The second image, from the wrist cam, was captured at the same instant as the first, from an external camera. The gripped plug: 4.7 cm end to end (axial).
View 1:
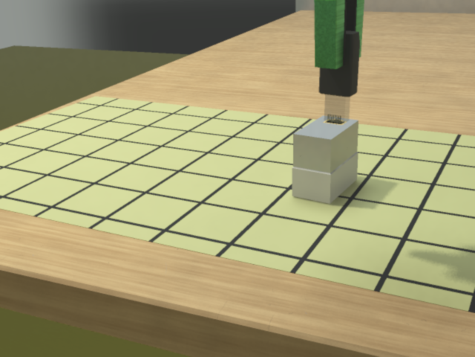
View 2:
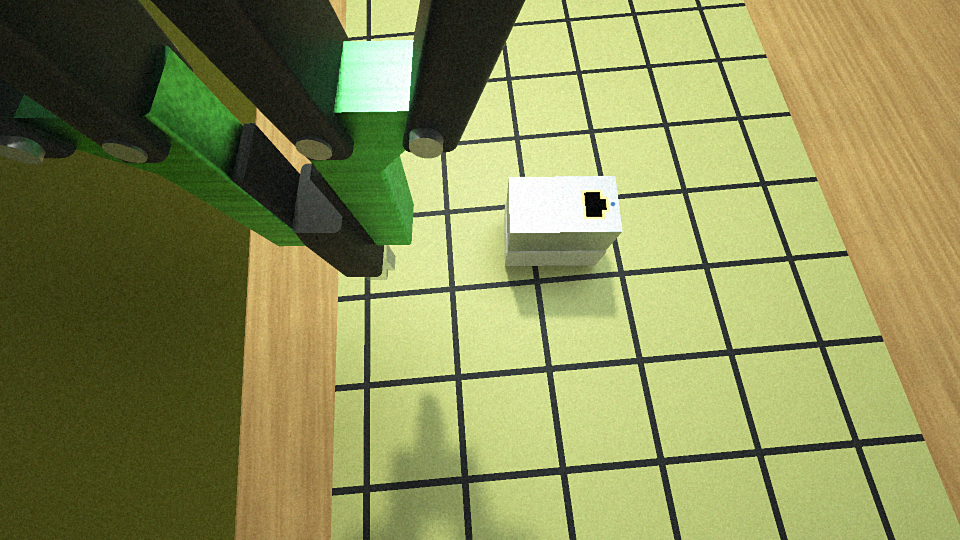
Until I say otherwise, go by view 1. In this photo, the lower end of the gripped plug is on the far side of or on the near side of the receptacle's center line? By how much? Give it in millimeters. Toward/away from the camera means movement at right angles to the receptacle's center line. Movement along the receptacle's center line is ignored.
Near side, 89 mm

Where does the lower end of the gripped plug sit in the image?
(336, 120)

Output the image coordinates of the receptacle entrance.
(335, 122)

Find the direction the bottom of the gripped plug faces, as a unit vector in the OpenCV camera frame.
[0.01, 0.93, 0.36]

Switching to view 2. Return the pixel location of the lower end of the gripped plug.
(379, 263)

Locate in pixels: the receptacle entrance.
(593, 204)

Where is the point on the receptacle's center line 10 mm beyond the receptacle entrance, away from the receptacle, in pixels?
(599, 192)

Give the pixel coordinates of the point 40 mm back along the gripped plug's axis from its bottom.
(333, 211)

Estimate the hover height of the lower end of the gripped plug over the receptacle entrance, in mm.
28 mm

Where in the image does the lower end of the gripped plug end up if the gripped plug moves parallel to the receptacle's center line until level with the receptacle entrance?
(398, 284)

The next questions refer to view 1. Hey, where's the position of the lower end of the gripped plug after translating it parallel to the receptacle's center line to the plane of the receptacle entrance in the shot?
(335, 168)
